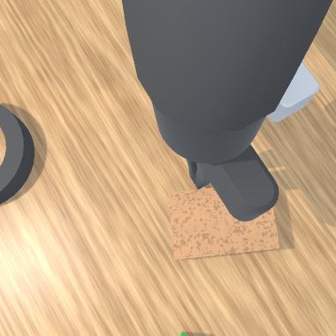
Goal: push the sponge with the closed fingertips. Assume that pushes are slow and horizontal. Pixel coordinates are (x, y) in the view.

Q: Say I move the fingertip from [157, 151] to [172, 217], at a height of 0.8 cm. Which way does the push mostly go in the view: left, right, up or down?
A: down

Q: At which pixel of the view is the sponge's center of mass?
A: [221, 221]

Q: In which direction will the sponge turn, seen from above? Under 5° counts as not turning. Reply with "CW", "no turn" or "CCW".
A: CCW
